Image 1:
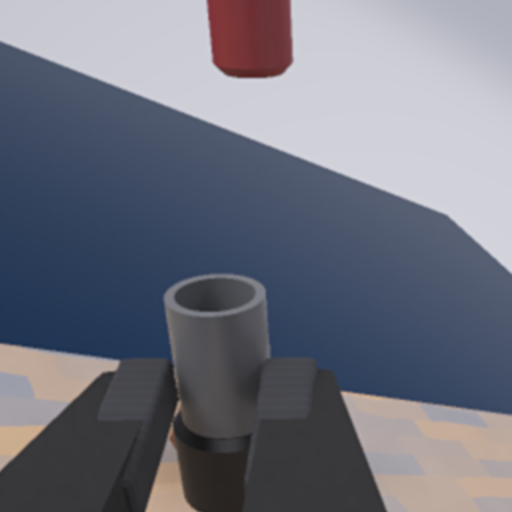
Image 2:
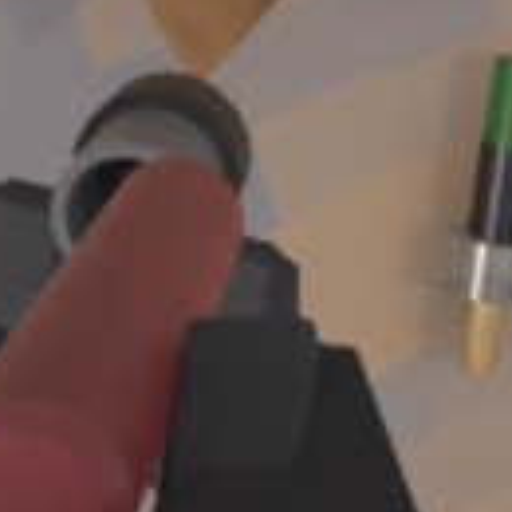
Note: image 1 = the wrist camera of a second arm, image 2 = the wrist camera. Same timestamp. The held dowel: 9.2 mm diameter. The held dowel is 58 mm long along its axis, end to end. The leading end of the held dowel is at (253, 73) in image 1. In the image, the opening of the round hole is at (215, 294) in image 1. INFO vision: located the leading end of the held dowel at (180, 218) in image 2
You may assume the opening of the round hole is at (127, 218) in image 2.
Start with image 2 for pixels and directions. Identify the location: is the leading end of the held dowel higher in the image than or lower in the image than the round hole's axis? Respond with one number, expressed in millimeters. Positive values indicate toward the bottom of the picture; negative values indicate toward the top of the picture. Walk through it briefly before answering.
Tip at (180, 218), round hole at (127, 218)
Gap along the axis ≈ 24.6 mm
Pushed straight in, it lands at (215, 155)
Its miss has a component of 62.6 px toward the top of the picture
Scale that way ≈ 11.97 px/mm
Offset = 62.6 / 11.97 = 5.2 mm
Answer: -5.2
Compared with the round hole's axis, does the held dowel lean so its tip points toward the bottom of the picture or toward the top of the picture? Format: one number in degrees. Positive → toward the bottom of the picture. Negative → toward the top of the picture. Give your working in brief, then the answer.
Tip at (180, 218)
50 mm back along its center line: (53, 450)
If it were straight, that would be at (53, 450)
The difference has a component of 0.0 px toward the bottom of the picture
At about 20.61 px/mm, that's 0.0 / 20.61 = 0.0 mm
Its back end leans asin(0.0 / 50) = 0° that way
Answer: 0
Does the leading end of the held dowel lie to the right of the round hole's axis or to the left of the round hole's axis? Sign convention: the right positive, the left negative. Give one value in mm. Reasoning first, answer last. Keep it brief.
Tip at (180, 218), round hole at (127, 218)
Gap along the axis ≈ 24.6 mm
Pushed straight in, it lands at (215, 155)
Its miss has a component of 92.0 px to the right
Scale that way ≈ 12.08 px/mm
Offset = 92.0 / 12.08 = 7.6 mm
Answer: 7.6
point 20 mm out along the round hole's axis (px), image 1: (196, 128)
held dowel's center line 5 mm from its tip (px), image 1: (250, 24)
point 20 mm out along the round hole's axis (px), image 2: (88, 276)
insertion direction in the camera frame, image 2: [-0.05, -0.36, 0.93]
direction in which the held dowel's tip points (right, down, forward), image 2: [-0.05, -0.36, 0.93]
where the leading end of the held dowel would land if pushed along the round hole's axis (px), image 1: (267, 272)
